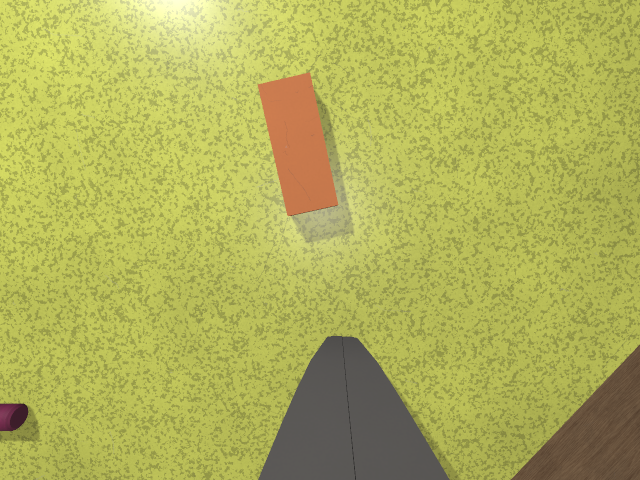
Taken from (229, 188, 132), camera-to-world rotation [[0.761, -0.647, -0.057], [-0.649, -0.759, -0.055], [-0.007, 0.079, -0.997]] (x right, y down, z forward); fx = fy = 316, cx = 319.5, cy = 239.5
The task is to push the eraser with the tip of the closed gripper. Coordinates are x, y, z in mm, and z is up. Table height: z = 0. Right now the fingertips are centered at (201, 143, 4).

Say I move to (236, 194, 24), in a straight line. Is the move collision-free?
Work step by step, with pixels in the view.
Path of the gripper's tip: (341, 340) to (326, 187)
Height above the table: 4 mm to 24 mm
Nothing is in the way.
Answer: Yes.

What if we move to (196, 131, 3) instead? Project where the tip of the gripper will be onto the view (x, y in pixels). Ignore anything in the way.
(350, 368)

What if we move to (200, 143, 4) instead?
(339, 342)

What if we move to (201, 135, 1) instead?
(353, 351)

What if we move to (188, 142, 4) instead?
(320, 362)
